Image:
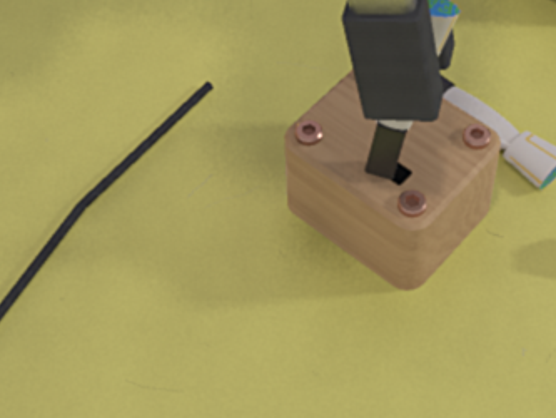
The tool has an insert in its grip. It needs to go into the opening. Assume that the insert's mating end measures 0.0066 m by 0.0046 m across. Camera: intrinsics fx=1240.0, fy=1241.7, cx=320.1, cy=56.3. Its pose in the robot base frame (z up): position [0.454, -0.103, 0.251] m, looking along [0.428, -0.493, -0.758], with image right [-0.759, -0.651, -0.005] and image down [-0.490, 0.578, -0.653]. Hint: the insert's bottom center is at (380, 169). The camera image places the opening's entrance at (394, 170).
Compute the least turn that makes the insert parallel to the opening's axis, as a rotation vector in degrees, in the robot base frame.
[-8, 4, 0]
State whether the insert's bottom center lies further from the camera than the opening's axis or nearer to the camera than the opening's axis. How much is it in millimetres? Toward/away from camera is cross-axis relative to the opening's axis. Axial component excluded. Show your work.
Bottom at (380, 169), opening at (394, 170)
Gap along the axis ≈ 0.7 mm
Pushed straight in, it lands at (379, 171)
Its miss has a component of 1.2 px nearer to the camera
Scale that way ≈ 3.69 px/mm
Offset = 1.2 / 3.69 = 0.3 mm
Answer: Nearer, 0.3 mm
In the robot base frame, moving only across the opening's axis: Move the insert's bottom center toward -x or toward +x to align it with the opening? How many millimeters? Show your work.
Move to the right ≈ 3.2 mm, along [-0.81, -0.58, 0.00]
Move further from the camera ≈ 0.3 mm, along [0.58, -0.81, 0.00]
x: 3.2 × -0.81 + 0.3 × 0.58 = -2.4 mm
Answer: -x, 2.4 mm
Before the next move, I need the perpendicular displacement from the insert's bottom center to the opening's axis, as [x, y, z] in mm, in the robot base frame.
[-2.4, -2.1, 0.0]
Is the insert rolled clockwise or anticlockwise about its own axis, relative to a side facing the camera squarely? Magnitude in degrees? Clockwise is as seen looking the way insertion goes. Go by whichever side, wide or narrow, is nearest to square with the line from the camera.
Anticlockwise, 1°
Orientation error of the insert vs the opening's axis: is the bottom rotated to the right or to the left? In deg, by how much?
Left, 8°
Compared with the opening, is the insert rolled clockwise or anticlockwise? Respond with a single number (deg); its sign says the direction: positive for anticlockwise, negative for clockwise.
27
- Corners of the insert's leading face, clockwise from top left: (367, 157), (396, 165), (392, 181), (363, 172)
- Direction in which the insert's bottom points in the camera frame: [-0.14, 0.69, 0.71]
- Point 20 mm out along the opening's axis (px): (398, 115)
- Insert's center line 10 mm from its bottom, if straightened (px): (381, 142)
